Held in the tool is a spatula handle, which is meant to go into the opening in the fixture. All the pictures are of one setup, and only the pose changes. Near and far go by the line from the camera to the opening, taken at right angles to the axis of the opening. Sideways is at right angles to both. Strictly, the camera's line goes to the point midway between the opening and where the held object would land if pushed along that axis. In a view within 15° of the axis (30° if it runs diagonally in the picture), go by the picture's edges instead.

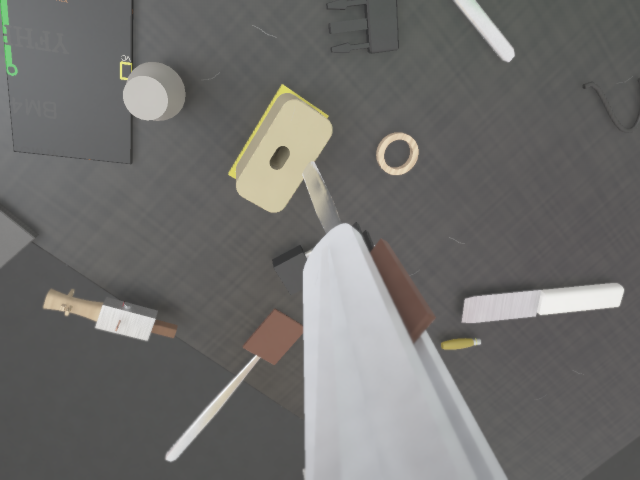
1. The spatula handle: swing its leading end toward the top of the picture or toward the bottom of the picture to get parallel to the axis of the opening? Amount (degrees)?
2 degrees down
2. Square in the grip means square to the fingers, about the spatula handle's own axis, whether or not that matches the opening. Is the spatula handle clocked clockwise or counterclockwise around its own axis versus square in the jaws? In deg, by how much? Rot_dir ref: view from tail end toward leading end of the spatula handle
9 degrees counterclockwise
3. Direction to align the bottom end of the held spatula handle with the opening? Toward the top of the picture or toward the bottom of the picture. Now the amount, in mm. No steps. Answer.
4.0 mm up
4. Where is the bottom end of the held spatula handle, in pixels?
(308, 167)
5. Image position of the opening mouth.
(279, 158)

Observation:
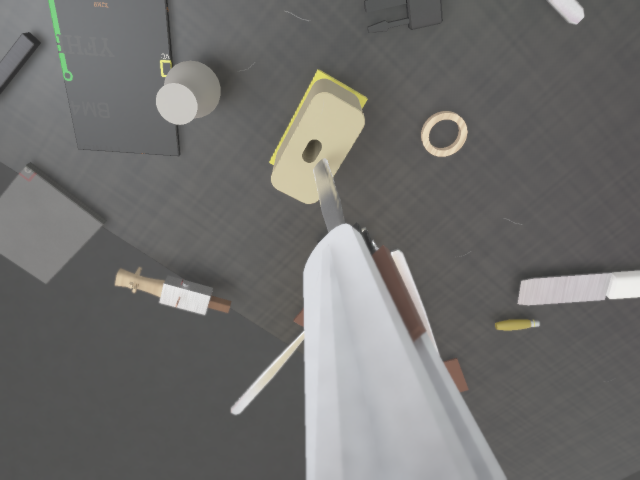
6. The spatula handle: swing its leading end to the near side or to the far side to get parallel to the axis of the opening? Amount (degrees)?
4 degrees to the near side
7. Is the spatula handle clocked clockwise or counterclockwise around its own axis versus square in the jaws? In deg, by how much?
0 degrees
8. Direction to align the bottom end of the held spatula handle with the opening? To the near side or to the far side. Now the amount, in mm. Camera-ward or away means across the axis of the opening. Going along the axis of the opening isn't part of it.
5.2 mm to the near side
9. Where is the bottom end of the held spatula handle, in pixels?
(319, 163)
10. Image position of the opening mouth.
(311, 151)

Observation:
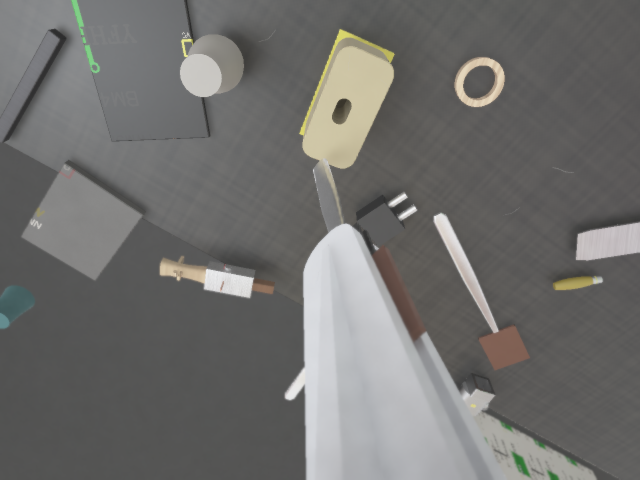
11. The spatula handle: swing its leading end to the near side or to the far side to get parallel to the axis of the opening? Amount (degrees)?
4 degrees to the near side
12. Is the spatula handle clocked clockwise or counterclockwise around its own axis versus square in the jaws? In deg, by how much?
0 degrees
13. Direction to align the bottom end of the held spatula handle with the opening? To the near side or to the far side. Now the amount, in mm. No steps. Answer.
26.2 mm to the near side
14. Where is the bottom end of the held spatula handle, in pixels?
(319, 163)
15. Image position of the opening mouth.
(341, 111)

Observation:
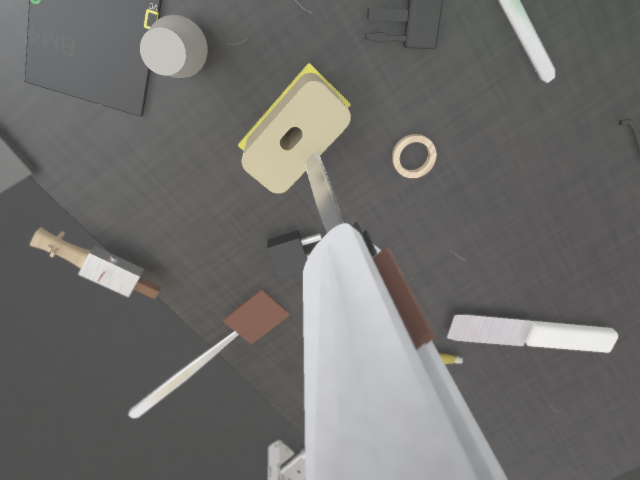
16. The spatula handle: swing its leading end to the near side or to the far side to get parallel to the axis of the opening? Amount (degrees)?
2 degrees to the far side
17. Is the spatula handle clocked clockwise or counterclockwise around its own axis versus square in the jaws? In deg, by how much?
0 degrees
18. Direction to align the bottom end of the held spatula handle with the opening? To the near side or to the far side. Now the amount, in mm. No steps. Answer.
11.7 mm to the near side
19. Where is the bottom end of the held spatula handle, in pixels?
(311, 158)
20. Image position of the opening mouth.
(291, 138)

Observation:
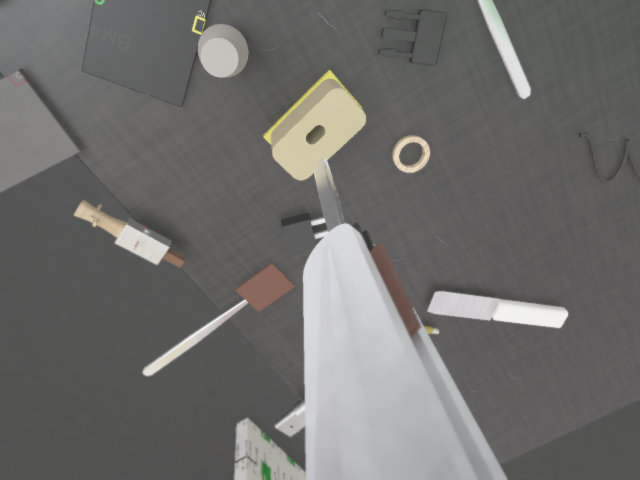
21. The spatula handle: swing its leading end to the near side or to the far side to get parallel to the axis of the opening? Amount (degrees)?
3 degrees to the near side
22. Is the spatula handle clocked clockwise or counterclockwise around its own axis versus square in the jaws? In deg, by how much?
7 degrees counterclockwise
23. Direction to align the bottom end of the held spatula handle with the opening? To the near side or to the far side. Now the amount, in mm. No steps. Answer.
1.4 mm to the near side
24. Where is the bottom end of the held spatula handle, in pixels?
(319, 163)
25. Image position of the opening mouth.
(315, 134)

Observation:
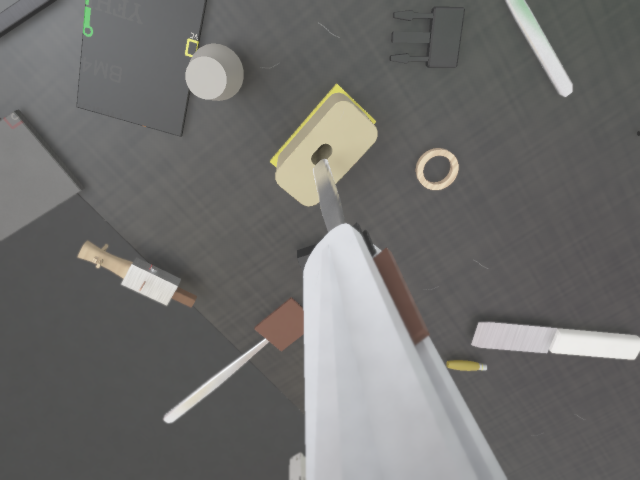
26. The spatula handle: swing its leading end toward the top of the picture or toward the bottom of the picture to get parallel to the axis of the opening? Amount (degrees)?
2 degrees down
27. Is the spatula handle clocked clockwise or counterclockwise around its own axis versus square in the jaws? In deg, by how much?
5 degrees clockwise
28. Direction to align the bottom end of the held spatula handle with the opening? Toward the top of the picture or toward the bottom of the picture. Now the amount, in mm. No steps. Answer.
1.9 mm up
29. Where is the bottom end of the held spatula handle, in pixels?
(319, 163)
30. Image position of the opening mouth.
(321, 154)

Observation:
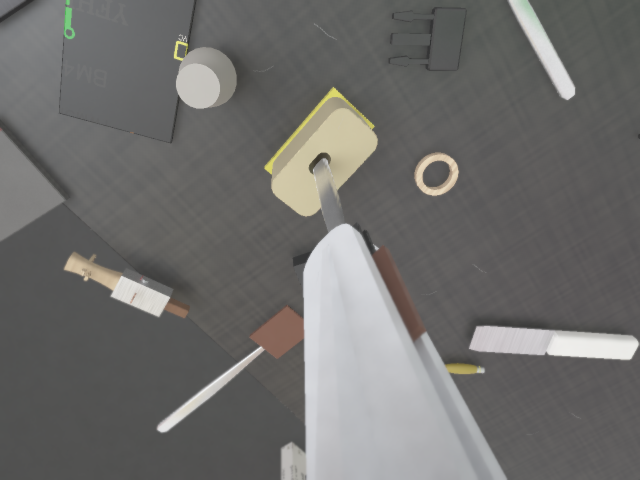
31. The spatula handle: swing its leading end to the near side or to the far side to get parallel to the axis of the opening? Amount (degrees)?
0 degrees
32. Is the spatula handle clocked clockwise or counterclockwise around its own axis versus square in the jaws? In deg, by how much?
0 degrees
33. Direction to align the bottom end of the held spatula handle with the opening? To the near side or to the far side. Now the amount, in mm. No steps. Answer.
0.0 mm
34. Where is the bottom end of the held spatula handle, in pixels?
(319, 163)
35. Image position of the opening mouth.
(319, 163)
